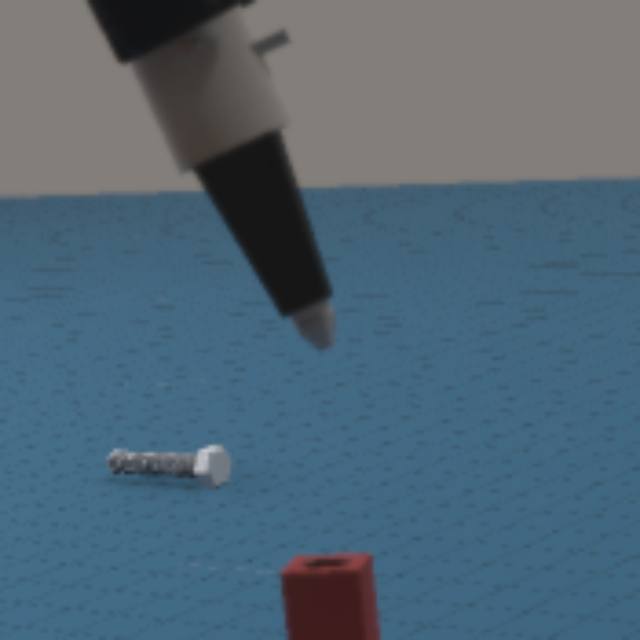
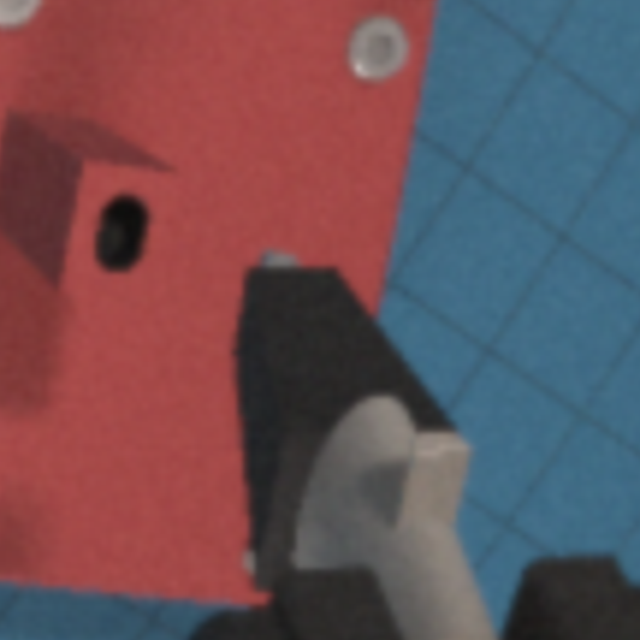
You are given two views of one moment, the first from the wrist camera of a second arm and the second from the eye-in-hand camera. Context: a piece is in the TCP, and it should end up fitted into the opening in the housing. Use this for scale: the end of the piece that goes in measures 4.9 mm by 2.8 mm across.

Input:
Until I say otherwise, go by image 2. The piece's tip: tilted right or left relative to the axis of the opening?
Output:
right
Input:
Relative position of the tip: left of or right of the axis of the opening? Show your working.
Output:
Tip at [267, 263], opening at [122, 233]
Gap along the axis ≈ 26.0 mm
Pushed straight in, it lands at [157, 191]
Its miss has a component of 33.8 px right
Scale that way ≈ 13.52 px/mm
Offset = 33.8 / 13.52 = 2.5 mm
=> right
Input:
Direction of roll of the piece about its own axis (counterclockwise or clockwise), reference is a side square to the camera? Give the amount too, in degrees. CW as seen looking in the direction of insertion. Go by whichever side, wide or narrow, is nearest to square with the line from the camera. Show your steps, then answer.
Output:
Across its tip, its midline runs from [258, 263] to [276, 263]
Square to the camera, that would run from [258, 266] to [275, 260]
So it's rolled about 25° clockwise
=> clockwise, 25°
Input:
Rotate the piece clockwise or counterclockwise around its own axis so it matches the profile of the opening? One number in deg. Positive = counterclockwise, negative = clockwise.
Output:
-8
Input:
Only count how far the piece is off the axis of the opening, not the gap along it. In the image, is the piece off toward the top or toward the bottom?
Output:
Top
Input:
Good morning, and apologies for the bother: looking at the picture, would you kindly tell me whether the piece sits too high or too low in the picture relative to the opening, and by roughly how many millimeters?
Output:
Too high, by 3.0 mm
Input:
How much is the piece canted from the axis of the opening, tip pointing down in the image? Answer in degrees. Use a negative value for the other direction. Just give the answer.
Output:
-19
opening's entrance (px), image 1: [326, 562]
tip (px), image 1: [327, 348]
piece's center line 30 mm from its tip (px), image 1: [219, 112]
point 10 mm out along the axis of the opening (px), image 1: [317, 480]
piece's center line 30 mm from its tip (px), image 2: [374, 568]
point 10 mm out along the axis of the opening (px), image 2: [158, 261]
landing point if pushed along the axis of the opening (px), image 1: [350, 566]
